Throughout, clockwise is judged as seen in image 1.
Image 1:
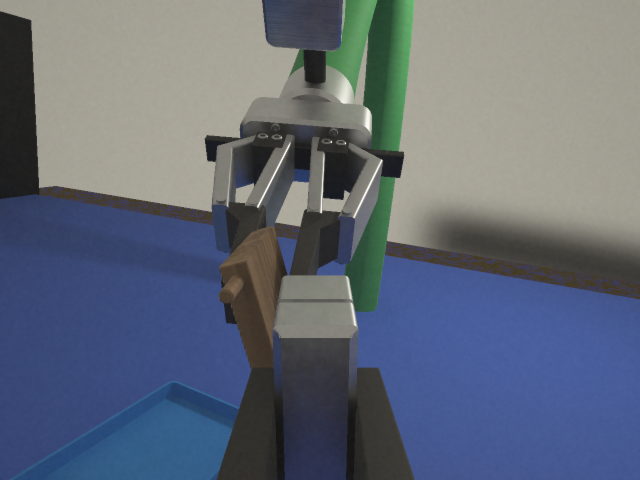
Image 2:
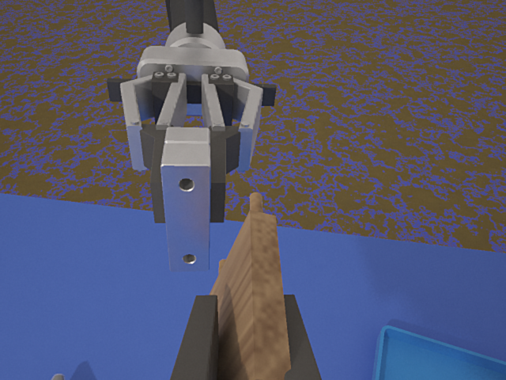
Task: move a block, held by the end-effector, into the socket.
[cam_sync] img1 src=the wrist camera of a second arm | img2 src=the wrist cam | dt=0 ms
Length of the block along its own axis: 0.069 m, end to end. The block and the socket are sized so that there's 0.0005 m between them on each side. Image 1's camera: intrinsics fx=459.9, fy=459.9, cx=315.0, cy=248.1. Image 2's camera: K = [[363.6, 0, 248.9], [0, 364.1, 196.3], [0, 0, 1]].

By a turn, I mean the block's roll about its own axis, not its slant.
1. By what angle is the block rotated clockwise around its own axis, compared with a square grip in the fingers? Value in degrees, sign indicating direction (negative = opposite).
-19

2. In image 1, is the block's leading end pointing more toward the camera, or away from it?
toward
